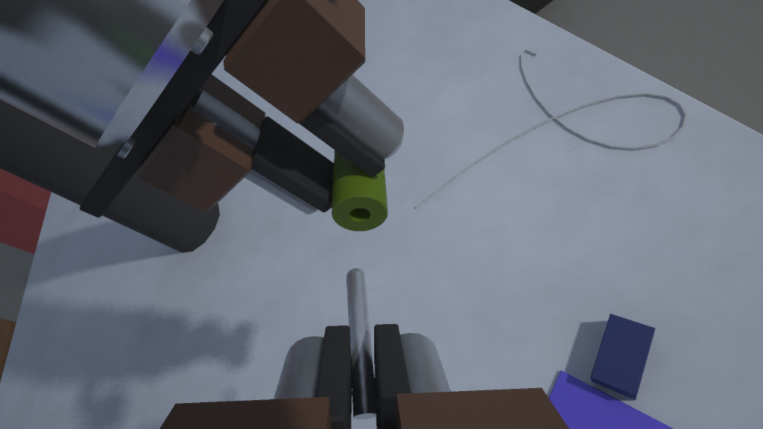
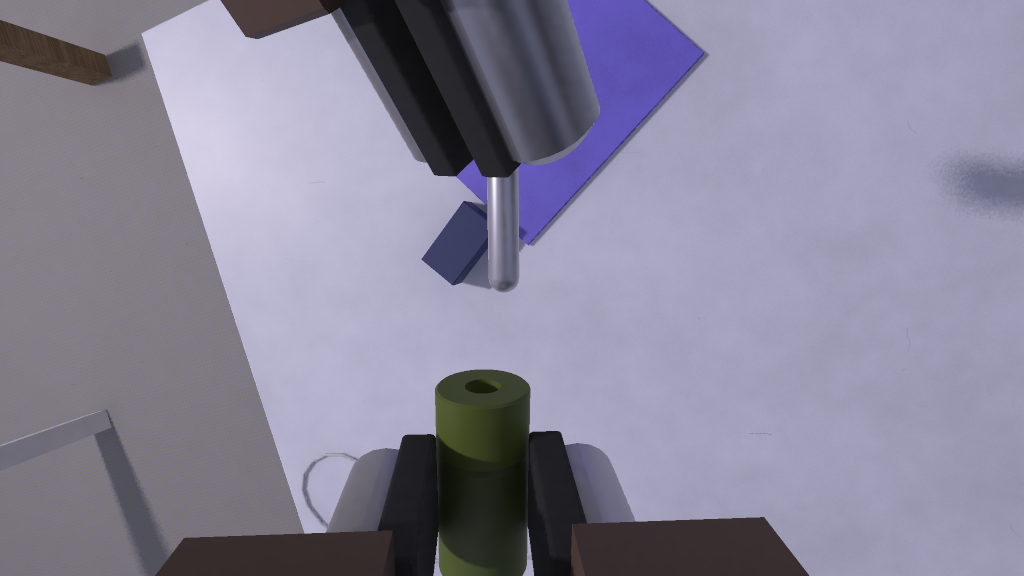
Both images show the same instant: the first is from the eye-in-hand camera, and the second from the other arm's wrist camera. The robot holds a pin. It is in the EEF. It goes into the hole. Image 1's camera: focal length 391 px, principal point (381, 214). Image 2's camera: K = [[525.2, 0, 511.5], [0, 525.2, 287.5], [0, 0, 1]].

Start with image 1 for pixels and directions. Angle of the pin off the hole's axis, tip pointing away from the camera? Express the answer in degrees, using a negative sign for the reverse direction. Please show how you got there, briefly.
If it were straight, the pin would be seen about 58° from end-on
It's seen about 59° from end-on
Its back end leans 59 - 58 = 1° away from the camera, so its tip points toward the camera
=> -1

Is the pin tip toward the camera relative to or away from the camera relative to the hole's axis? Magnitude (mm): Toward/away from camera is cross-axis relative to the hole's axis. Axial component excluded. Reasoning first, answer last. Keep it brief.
Image 1: tip at (355, 269), hole at (360, 215)
Image 2: tip at (504, 292), hole at (482, 386)
Let g be the gap along the axis, d the offset away from image 1's camera, and s the offset to the right in image 1
s ≈ -1.5 mm
In image 1 it looks 14.6 mm out along the axis: 0.76 g + 0.64 d + 0.01 s = 14.6
In image 2 it looks 3.6 mm across the axis (right is positive): 0.71 d - 0.7 s = 3.6
Solving: g = 16.2 mm, d = 3.6 mm
=> 3.6 mm away
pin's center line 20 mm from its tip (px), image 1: (360, 342)
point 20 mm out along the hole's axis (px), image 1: (361, 275)
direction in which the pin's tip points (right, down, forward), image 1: [-0.10, -0.78, 0.62]
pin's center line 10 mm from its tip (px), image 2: (503, 231)
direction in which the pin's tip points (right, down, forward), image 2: [0.01, 0.99, 0.17]
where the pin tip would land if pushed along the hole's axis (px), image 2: (503, 382)
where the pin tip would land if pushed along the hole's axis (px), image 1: (355, 222)

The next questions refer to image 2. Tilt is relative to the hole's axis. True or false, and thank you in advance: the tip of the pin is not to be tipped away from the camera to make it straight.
False

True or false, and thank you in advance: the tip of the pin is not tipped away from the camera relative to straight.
True

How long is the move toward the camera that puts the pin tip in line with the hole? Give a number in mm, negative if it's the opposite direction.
1.5

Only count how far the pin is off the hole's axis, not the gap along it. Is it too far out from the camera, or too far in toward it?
Too far out from the camera, 1.5 mm.
